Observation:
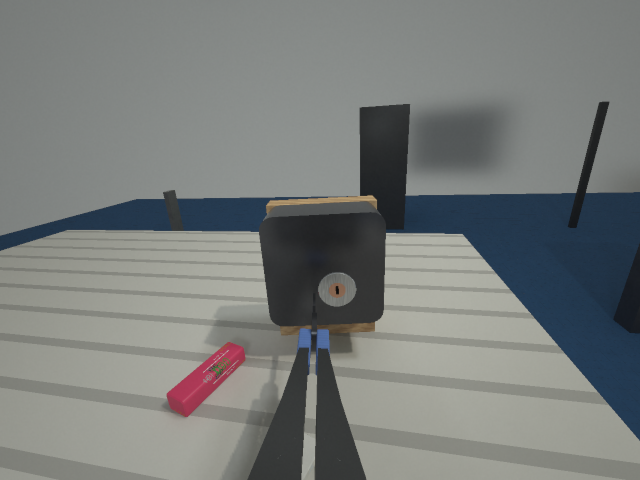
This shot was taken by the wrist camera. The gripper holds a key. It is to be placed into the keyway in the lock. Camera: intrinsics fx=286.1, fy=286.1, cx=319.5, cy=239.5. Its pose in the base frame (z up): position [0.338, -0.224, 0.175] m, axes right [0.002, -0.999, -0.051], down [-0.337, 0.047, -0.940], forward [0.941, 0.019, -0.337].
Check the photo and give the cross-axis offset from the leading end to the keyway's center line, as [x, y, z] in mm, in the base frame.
[0.0, -17.2, 1.5]

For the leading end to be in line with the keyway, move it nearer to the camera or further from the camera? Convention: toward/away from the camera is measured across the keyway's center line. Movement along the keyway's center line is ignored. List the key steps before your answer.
Leading end at [314, 294], keyway at [337, 290]
Gap along the axis ≈ 1.3 mm
Pushed straight in, it lands at [314, 293]
Its miss has a component of 1.9 px further from the camera
Scale that way ≈ 1.18 px/mm
Offset = 1.9 / 1.18 = 1.6 mm
So: nearer

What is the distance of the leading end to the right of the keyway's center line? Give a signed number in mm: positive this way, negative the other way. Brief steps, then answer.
Leading end at [314, 294], keyway at [337, 290]
Gap along the axis ≈ 1.3 mm
Pushed straight in, it lands at [314, 293]
Its miss has a component of 23.0 px to the left
Scale that way ≈ 1.34 px/mm
Offset = 23.0 / 1.34 = 17.2 mm
So: -17.2

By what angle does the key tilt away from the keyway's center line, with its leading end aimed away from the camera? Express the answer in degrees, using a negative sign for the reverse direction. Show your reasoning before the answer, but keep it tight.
If it were straight, the key would be seen about 30° from end-on
It's seen about 32° from end-on
Its rear end leans 32 - 30 = 2° further from the camera, so its leading end points nearer to the camera
So: -2

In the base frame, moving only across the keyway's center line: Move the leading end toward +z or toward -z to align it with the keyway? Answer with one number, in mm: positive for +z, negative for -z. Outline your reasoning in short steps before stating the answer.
Move to the right ≈ 17.2 mm, along [0.00, -1.00, -0.01]
Move further from the camera ≈ -1.6 mm, along [0.00, 0.01, -1.00]
z: 17.2 × -0.01 + -1.6 × -1.0 = 1.4 mm
So: 1.4

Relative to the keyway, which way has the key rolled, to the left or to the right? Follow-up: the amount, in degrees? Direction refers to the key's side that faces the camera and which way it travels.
Hard to tell from this view: somewhere between 20° left and 10° right. A closer look or another angle would help.

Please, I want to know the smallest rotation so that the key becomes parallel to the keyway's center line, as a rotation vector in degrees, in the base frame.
[0, 2, -1]

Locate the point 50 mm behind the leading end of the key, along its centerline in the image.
[313, 341]

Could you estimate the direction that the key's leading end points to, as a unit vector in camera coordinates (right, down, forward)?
[-0.01, -0.37, 0.93]
